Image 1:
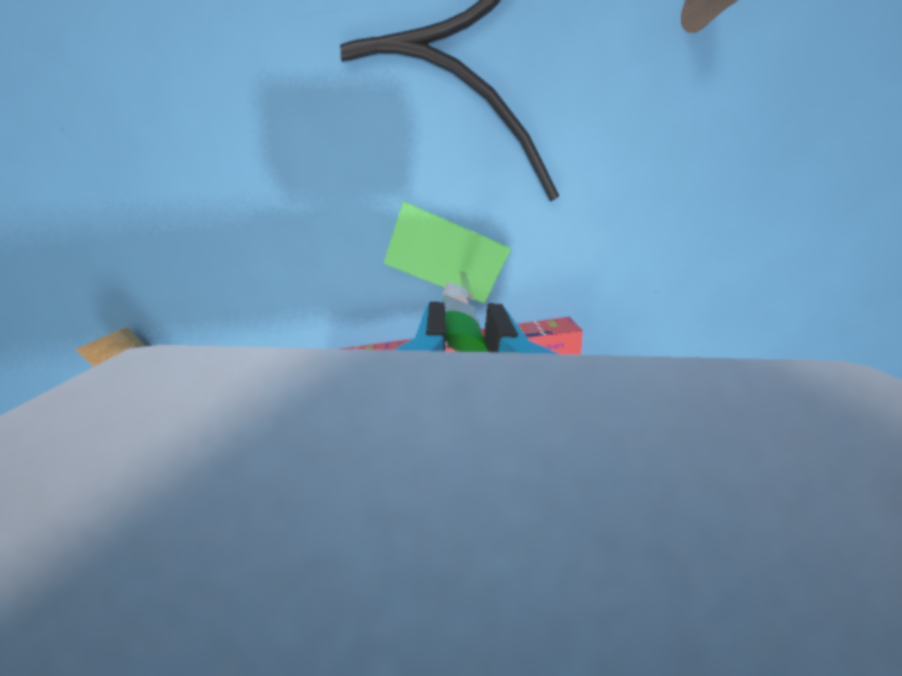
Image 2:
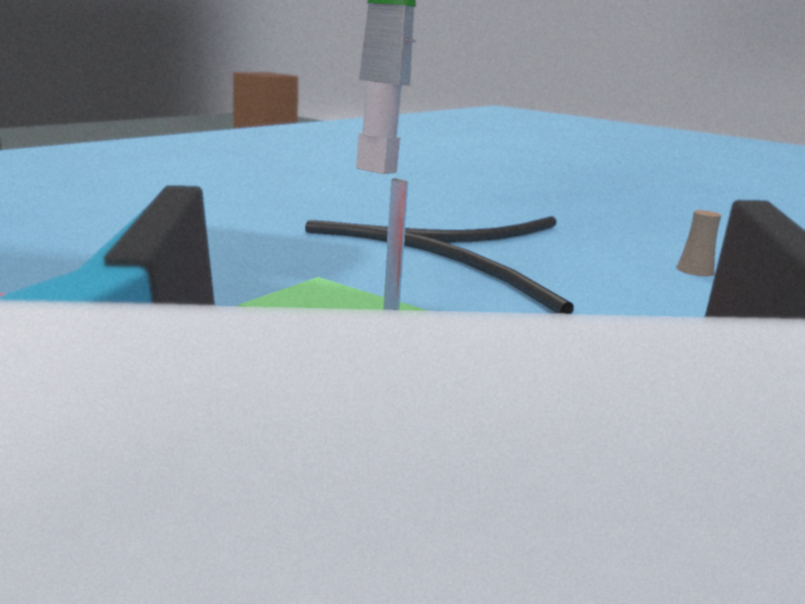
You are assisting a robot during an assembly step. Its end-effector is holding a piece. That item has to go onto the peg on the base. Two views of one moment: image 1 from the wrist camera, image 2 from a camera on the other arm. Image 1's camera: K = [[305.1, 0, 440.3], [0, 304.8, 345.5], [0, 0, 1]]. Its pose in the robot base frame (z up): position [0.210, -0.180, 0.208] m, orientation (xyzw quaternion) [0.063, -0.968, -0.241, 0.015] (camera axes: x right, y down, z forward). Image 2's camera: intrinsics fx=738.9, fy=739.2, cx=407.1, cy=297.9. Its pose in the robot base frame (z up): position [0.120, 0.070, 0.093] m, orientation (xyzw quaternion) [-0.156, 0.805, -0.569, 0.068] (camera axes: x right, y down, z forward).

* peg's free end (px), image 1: (468, 296)
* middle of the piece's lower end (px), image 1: (454, 290)
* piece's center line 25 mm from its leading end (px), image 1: (457, 305)
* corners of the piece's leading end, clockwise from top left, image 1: (447, 280), (465, 288), (460, 300), (442, 292)
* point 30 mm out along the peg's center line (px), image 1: (473, 318)
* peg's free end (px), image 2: (399, 179)
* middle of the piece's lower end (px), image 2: (376, 170)
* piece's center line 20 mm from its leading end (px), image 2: (382, 100)
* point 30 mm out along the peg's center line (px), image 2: (406, 70)
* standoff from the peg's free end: 1 mm
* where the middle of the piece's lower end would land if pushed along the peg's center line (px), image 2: (376, 174)
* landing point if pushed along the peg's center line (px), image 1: (453, 290)
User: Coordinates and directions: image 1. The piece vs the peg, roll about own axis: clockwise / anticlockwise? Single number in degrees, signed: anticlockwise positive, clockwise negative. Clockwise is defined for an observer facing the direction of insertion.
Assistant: -1.7
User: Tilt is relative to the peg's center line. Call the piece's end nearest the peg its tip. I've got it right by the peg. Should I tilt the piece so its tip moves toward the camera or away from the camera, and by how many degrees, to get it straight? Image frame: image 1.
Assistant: Tip toward the camera, 2.0°
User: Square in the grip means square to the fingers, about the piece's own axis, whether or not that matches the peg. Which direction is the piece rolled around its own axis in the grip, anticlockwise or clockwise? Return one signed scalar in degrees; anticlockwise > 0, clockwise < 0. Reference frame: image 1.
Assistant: -22.2
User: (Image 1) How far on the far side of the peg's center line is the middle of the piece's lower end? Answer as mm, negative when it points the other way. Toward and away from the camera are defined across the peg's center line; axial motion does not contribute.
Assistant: -5
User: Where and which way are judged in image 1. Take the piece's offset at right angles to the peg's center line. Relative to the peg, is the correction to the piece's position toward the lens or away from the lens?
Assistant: Away from the lens
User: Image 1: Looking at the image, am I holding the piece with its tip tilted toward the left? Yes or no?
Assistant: Yes
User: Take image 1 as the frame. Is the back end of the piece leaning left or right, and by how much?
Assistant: Right, 1.9°
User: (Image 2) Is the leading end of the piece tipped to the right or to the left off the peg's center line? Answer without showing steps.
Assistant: left
